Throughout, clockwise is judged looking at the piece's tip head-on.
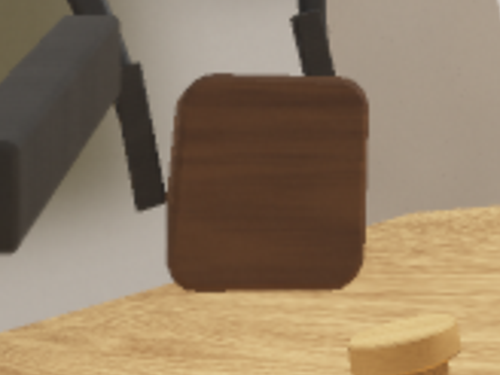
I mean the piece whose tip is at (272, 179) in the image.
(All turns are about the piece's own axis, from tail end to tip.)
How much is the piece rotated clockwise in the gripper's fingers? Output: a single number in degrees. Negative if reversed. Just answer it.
18
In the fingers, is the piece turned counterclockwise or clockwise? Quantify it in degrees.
clockwise, 18°
